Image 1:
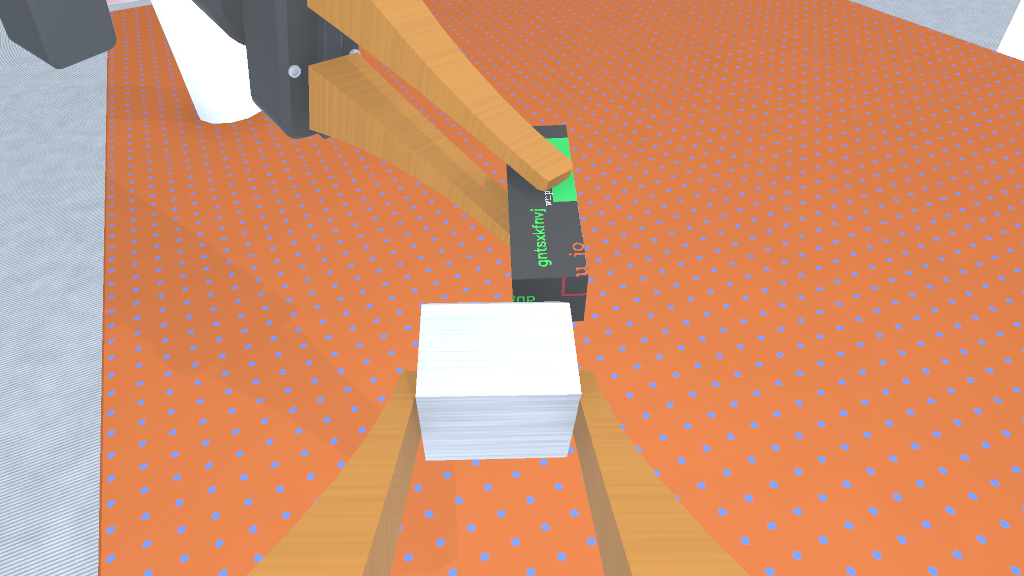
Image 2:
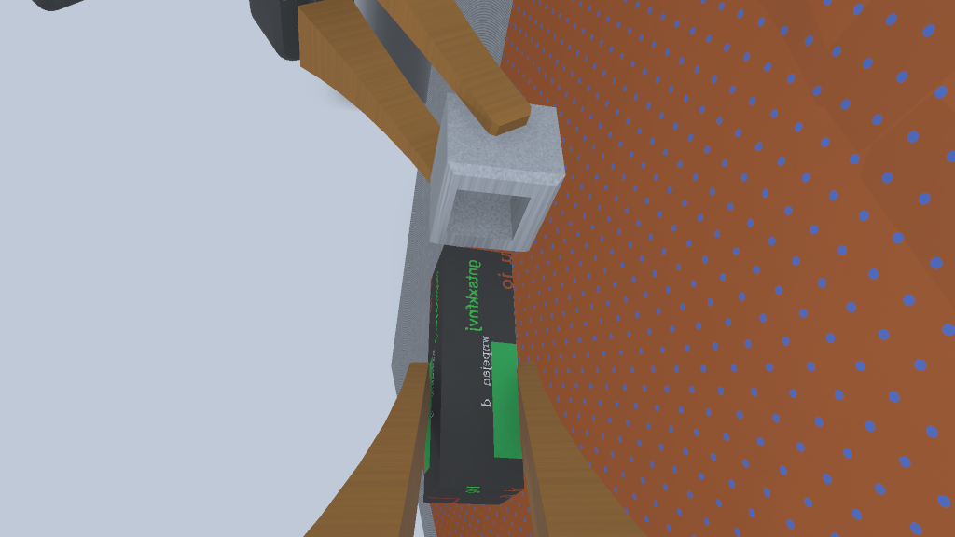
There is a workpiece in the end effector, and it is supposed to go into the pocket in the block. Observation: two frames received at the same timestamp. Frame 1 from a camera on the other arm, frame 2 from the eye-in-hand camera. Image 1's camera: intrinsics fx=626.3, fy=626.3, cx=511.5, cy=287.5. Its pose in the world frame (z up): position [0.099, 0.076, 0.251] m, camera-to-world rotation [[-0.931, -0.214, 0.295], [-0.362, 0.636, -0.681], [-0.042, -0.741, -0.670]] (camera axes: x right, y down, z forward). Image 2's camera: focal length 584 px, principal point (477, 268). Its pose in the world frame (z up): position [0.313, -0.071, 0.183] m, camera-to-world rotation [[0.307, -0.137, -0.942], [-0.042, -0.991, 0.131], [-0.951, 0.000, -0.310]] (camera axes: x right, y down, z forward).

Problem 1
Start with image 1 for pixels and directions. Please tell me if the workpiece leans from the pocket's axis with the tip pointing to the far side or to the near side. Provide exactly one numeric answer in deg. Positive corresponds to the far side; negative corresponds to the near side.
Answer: +1
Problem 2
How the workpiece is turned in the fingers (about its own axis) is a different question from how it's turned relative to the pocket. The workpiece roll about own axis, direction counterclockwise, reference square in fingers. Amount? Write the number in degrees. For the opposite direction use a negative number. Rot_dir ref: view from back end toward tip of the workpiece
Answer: -15
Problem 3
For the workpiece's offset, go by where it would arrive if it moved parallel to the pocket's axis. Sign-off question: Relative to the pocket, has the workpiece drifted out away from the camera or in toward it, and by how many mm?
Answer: In toward the camera, 1 mm
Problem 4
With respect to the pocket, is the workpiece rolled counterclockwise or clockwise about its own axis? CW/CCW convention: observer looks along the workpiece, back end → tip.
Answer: Clockwise
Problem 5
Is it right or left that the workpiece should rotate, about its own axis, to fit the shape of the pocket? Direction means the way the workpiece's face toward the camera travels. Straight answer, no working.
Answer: Right
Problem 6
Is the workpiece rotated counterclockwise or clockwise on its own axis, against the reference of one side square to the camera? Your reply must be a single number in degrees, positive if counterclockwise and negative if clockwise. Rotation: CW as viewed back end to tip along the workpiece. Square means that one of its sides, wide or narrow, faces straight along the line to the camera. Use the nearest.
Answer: +5
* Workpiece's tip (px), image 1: (549, 301)
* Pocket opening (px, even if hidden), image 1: (495, 330)
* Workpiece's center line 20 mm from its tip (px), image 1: (544, 249)
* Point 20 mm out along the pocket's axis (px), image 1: (493, 276)
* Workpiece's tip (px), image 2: (469, 267)
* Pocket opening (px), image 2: (486, 216)
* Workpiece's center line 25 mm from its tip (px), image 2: (470, 340)
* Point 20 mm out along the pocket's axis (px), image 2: (489, 273)
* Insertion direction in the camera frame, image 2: [-0.03, -0.85, 0.53]
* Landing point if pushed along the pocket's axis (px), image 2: (469, 245)
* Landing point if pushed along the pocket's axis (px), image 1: (552, 324)
